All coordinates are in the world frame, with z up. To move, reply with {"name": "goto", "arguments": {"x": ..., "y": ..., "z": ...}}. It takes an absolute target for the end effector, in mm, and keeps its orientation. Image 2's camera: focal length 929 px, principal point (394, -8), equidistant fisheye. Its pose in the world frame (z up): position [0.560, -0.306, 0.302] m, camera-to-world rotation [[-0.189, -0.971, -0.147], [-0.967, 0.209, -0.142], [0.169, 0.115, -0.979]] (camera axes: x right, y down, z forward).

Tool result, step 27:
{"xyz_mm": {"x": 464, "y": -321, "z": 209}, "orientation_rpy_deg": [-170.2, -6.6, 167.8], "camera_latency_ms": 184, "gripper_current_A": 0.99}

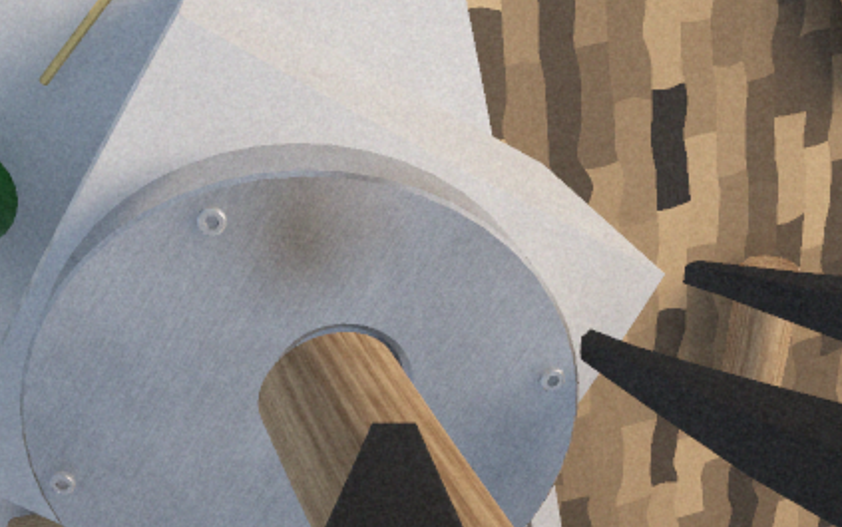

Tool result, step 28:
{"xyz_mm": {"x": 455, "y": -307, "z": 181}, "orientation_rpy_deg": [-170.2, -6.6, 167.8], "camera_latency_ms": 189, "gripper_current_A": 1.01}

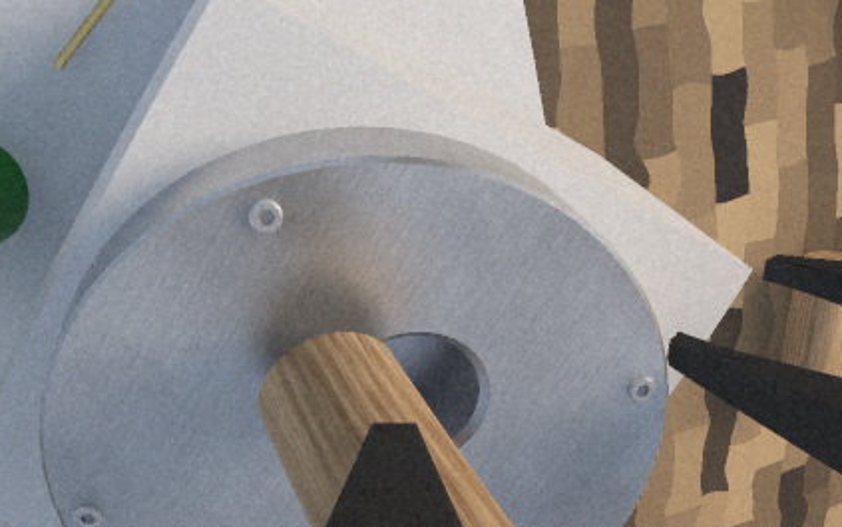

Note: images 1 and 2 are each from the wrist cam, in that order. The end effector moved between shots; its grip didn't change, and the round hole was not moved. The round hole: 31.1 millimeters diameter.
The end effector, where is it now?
{"x": 455, "y": -307, "z": 181}
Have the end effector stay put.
{"name": "goto", "arguments": {"x": 455, "y": -307, "z": 181}}
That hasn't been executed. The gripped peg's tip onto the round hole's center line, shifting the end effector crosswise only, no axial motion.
{"name": "goto", "arguments": {"x": 439, "y": -323, "z": 181}}
